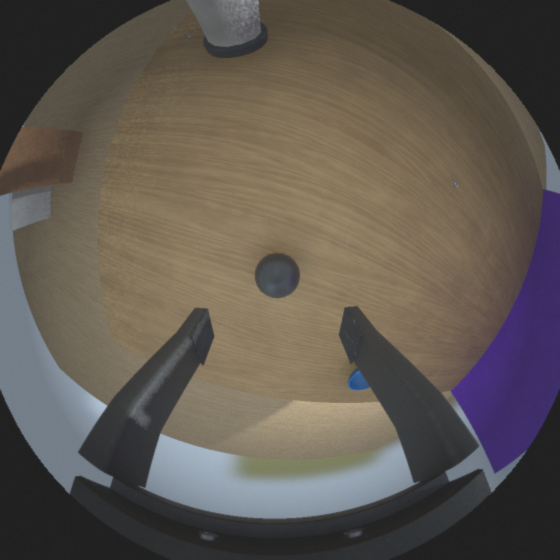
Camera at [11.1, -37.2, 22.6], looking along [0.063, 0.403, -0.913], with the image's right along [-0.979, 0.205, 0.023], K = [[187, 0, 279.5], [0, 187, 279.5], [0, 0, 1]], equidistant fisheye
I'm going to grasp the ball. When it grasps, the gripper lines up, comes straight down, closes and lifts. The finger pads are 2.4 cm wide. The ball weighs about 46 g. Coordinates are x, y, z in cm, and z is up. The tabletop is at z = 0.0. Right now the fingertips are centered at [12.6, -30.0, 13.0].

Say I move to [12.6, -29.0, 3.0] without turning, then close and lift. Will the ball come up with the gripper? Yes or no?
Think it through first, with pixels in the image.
Open fingertips: [240, 276] and [315, 276]
Their height above the table: 3.0 cm
Way in: clear.
The fingers overlap it by 2.3 cm from their tips.
Width at the pads: 5.1 cm
Once gripped, the pads press on it about 10° from head-on.
Weight: about 46 g
Center of mass: [277, 275], 0.1 cm horizontally from the middle of where it's gripped
The pads can hold that.
Answer: Yes
